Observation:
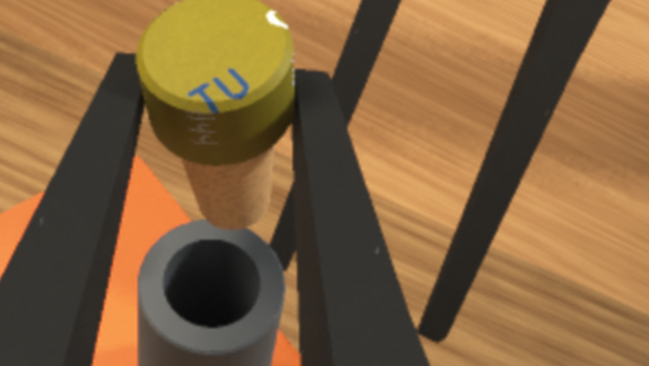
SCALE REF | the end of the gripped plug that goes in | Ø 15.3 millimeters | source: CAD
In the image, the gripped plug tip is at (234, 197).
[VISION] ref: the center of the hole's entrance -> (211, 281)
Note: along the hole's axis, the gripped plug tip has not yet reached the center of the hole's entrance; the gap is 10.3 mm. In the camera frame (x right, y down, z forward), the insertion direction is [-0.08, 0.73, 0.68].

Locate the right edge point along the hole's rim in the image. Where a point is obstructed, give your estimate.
(260, 286)
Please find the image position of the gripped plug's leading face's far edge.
(236, 167)
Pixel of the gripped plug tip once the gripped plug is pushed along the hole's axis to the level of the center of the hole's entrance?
(230, 232)
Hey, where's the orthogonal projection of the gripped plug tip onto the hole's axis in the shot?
(214, 247)
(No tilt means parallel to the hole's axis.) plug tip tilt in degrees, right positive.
8
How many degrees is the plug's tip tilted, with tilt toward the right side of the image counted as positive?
8°
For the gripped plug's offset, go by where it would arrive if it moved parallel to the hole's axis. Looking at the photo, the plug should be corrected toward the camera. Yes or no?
Yes
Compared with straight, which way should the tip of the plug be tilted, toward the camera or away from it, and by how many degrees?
Toward the camera, 3°
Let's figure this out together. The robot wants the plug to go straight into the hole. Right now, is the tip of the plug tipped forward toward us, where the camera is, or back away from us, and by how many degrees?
Back away from us, 3 degrees.
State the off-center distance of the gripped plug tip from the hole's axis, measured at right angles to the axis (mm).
9.9
